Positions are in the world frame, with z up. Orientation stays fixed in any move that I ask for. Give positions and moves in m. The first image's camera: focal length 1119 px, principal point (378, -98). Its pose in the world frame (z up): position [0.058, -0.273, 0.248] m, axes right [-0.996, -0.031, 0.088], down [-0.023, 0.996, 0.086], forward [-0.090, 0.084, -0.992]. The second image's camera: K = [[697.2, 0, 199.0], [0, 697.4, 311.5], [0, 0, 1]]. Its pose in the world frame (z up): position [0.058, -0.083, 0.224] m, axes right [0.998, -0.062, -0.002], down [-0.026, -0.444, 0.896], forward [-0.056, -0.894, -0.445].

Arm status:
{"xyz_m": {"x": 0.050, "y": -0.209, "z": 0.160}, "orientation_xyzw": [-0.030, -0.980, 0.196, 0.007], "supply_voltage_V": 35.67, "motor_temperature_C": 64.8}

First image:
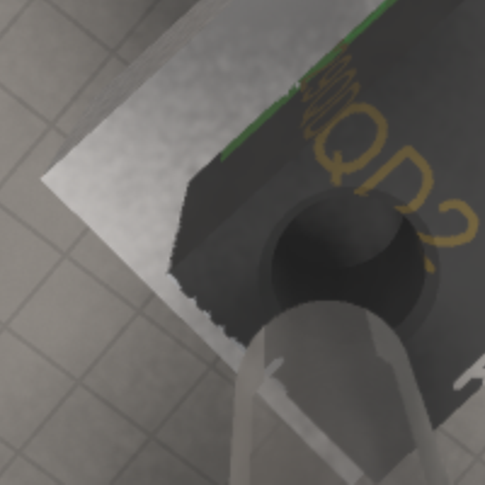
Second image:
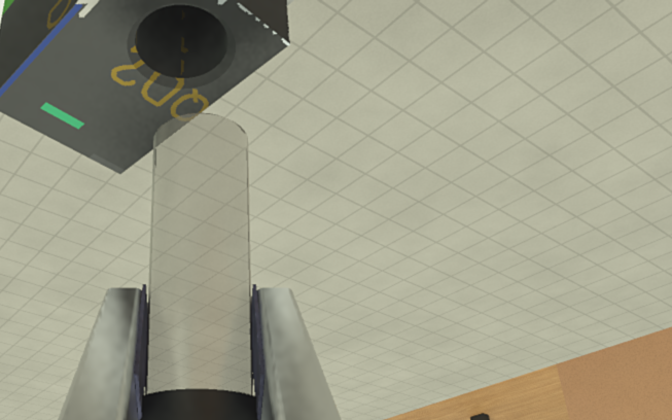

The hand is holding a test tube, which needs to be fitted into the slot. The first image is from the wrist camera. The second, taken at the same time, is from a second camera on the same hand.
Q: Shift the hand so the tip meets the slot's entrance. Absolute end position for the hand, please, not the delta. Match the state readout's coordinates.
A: {"x": 0.045, "y": -0.210, "z": 0.131}
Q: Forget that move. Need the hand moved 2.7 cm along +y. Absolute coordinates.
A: {"x": 0.050, "y": -0.182, "z": 0.160}
